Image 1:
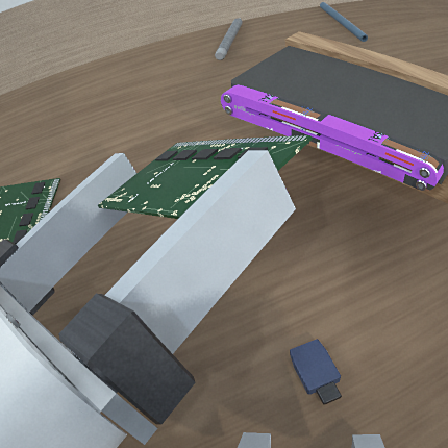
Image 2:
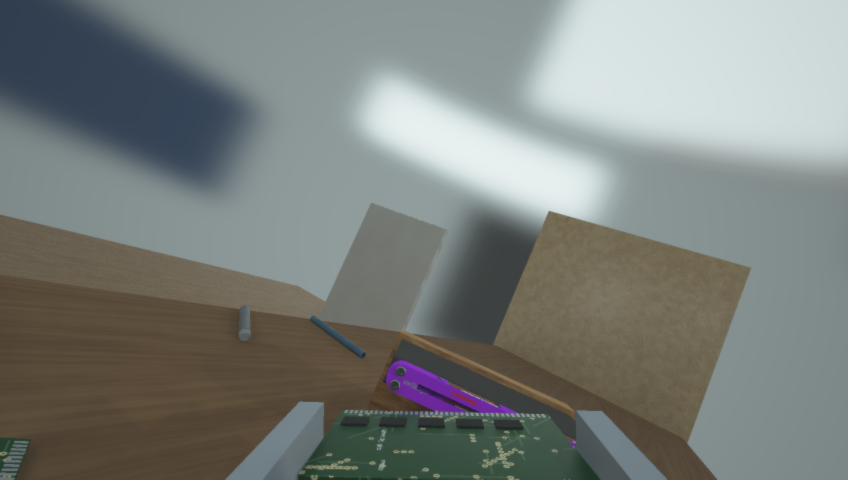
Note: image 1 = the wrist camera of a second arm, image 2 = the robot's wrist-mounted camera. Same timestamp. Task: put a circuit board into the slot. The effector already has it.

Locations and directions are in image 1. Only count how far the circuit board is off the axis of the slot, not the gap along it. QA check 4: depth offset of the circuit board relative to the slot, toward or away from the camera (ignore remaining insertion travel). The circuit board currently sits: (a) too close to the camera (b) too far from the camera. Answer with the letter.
b
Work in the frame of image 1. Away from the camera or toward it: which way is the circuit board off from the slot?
away
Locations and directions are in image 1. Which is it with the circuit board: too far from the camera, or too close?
Too far from the camera, 18.1 mm.
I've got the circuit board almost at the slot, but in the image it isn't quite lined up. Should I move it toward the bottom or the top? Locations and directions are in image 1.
bottom
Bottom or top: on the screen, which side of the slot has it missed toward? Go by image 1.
top
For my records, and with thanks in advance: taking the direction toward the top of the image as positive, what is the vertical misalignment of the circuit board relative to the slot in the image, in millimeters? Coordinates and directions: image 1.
+22.8 mm
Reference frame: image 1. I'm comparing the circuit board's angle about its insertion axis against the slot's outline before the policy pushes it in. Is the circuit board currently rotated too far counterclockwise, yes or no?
Yes.
